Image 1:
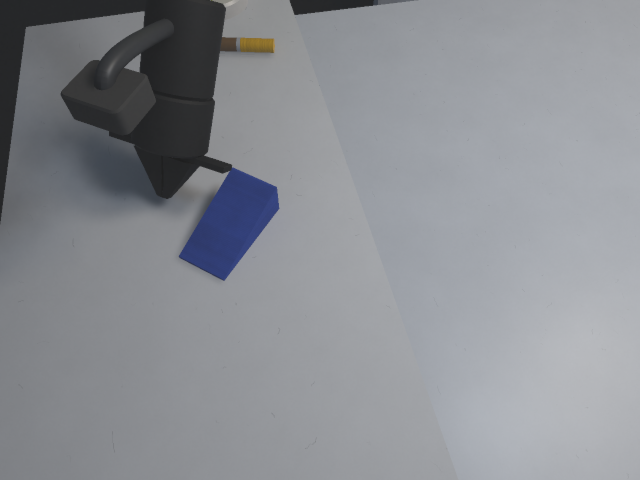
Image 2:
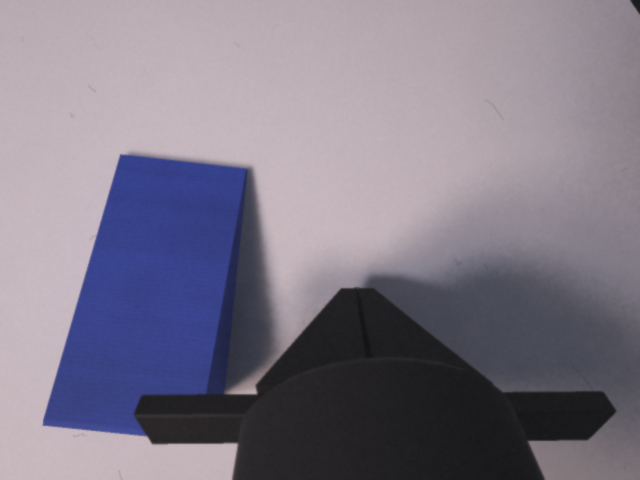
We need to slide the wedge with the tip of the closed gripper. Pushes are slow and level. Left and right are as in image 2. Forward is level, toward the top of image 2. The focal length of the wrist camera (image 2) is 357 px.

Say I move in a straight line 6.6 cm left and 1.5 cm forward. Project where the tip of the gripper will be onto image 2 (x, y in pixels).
(177, 253)

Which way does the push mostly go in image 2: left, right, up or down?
left

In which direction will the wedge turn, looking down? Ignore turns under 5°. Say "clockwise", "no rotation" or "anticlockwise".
anticlockwise

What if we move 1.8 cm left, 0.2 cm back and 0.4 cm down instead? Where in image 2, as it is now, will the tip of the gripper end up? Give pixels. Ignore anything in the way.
(309, 297)

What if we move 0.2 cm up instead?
(357, 293)
